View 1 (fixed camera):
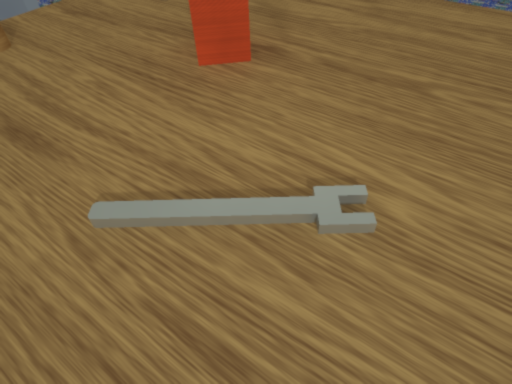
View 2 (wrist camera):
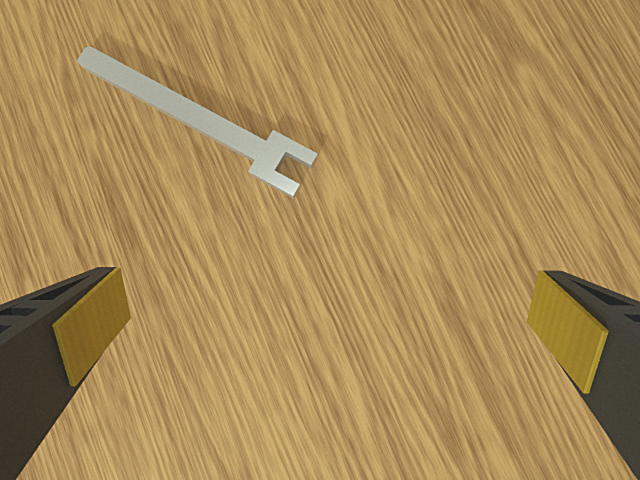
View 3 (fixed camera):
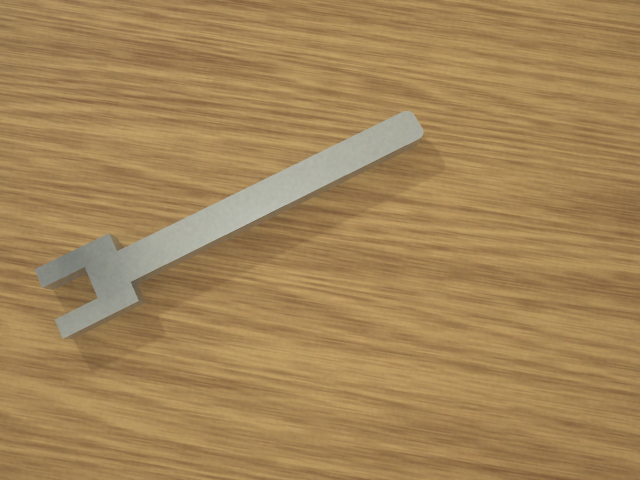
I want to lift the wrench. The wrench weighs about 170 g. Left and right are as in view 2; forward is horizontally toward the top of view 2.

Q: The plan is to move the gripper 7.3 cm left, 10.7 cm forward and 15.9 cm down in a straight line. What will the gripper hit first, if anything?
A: The wrench
